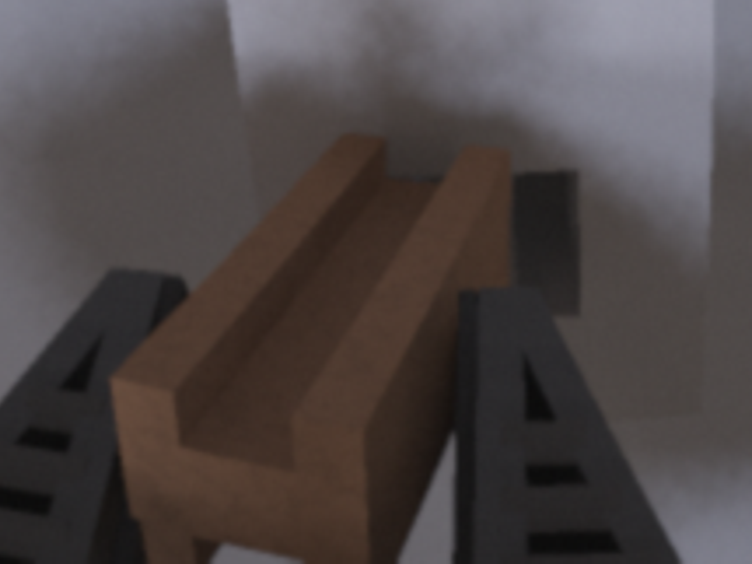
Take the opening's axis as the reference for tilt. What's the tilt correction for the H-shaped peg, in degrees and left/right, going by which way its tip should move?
12° left

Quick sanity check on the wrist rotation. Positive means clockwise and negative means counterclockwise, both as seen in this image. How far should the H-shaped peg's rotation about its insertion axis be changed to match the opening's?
-3°

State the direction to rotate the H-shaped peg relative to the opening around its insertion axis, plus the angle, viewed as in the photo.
counterclockwise, 3°

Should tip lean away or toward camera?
toward

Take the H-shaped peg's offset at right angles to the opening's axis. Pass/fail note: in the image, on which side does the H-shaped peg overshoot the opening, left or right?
Left

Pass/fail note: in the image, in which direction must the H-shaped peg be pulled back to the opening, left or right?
Right

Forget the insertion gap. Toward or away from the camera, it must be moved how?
Away from the camera

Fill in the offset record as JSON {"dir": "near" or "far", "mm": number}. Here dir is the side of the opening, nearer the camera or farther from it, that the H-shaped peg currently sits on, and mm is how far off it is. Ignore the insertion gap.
{"dir": "near", "mm": 4.9}
